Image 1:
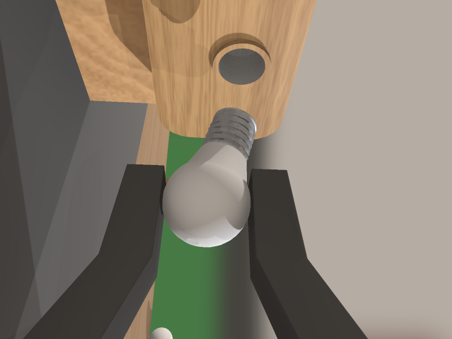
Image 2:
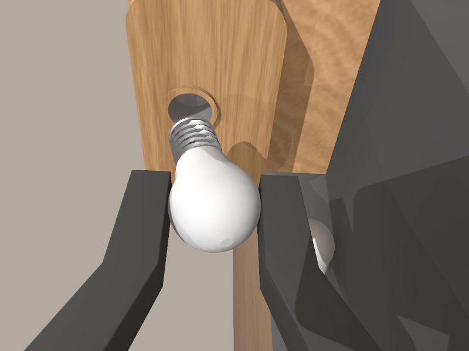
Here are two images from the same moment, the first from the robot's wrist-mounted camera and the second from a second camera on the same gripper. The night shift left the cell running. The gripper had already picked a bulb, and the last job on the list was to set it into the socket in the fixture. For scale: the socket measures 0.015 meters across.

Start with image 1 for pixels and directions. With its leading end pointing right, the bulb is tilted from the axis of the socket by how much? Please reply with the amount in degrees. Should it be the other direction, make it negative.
16
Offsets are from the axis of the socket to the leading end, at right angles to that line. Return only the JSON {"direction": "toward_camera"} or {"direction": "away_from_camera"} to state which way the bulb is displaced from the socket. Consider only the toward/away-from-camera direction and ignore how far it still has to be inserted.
{"direction": "away_from_camera"}
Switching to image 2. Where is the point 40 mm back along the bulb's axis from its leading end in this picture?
(226, 241)
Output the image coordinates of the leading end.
(191, 133)
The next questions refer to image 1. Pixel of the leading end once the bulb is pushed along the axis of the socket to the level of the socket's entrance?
(235, 79)
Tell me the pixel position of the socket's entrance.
(241, 67)
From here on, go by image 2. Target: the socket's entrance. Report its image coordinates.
(190, 112)
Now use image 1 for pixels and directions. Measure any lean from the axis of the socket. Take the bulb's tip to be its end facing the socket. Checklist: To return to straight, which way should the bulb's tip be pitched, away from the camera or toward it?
The tip should be pitched 2° toward the camera.
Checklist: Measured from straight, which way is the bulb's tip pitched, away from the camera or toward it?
The tip is pitched 2° away from the camera.
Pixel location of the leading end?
(235, 122)
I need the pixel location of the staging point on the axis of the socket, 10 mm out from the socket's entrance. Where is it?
(242, 90)
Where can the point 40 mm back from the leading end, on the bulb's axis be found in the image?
(193, 240)
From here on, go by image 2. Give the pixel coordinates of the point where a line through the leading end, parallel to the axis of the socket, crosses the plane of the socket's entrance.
(194, 98)
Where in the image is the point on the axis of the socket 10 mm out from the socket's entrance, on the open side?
(187, 130)
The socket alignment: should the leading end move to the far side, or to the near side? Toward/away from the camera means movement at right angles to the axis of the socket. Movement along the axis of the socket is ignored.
Far side
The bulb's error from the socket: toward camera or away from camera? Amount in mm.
Toward camera, 5.5 mm.
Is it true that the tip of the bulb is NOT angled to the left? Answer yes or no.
no
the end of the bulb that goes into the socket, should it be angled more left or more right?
right
